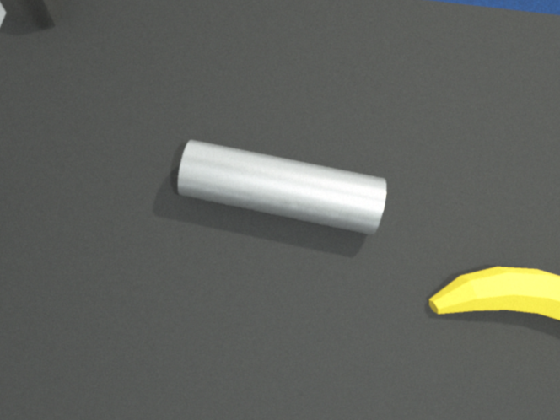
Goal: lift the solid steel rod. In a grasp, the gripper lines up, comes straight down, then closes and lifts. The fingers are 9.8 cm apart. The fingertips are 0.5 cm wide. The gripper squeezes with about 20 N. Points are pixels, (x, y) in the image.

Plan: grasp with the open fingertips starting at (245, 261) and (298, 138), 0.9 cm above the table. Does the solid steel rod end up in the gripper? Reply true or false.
true
